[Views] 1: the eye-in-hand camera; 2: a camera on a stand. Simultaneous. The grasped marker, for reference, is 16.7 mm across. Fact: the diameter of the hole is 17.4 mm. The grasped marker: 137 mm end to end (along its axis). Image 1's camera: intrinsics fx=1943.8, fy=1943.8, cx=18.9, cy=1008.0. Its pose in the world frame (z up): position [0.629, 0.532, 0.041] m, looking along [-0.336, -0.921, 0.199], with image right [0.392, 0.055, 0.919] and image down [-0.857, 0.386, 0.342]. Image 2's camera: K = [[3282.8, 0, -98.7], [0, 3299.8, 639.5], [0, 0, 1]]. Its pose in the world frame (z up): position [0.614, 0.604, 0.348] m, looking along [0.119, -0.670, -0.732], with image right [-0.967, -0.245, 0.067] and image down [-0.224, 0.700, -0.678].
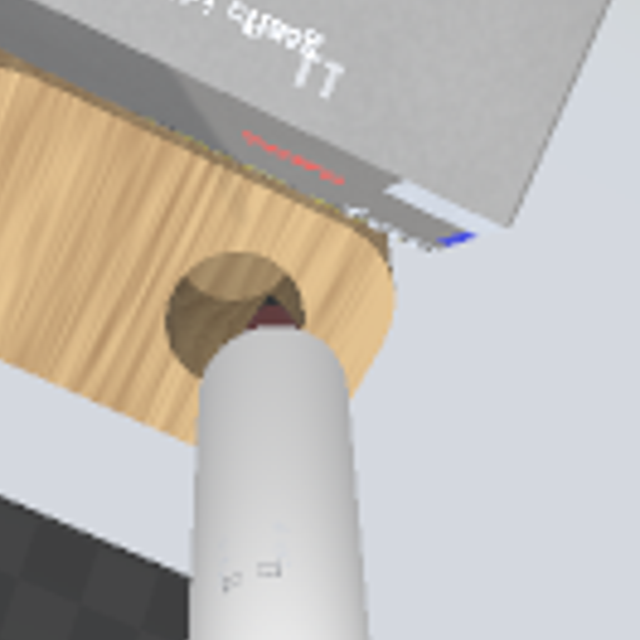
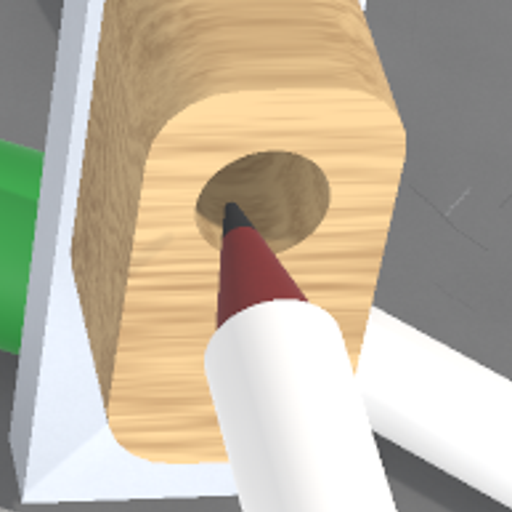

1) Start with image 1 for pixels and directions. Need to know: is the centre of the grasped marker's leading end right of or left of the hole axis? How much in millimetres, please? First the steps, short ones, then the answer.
Leading end at [270, 302], hole at [234, 320]
Gap along the axis ≈ 3.1 mm
Pushed straight in, it lands at [270, 292]
Its miss has a component of 36.0 px right
Scale that way ≈ 8.1 px/mm
Offset = 36.0 / 8.1 = 4.4 mm
So: right, 4.4 mm

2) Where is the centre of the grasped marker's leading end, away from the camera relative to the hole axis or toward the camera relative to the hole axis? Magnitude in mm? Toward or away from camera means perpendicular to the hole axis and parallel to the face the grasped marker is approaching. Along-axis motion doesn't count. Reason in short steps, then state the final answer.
Image 1: leading end at [270, 302], hole at [234, 320]
Image 2: leading end at [230, 207], hole at [262, 205]
Let g be the gap along the axis, d the offset away from image 1's camera, and s the offset to the right in image 1
s ≈ 4.4 mm
In image 1 it looks -2.0 mm out along the axis: 0.38 g + 0.92 d - 0.02 s = -2.0
In image 2 it looks -0.9 mm out along the axis: 0.67 g - 0.08 d - 0.74 s = -0.9
Solving: g = 3.1 mm, d = -3.4 mm
So: toward, 3.4 mm

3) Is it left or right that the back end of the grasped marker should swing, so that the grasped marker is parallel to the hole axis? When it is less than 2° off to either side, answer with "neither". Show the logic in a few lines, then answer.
Leading end at [270, 302]
50 mm back along its center line: [274, 496]
If it were straight, that would be at [273, 496]
The difference has a component of 1.2 px right
At about 9.74 px/mm, that's 1.2 / 9.74 = 0.1 mm
Its back end leans asin(0.1 / 50) = 0° that way
So: neither
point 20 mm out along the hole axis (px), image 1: [233, 390]
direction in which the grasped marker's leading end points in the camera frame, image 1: [0.09, -0.67, 0.74]
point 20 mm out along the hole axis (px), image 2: [294, 311]
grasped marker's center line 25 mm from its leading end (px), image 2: [269, 342]
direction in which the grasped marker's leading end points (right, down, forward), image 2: [-0.12, -0.73, 0.67]
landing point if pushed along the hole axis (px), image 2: [226, 191]

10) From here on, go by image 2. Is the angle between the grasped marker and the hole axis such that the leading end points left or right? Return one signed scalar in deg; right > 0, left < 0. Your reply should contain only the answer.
0
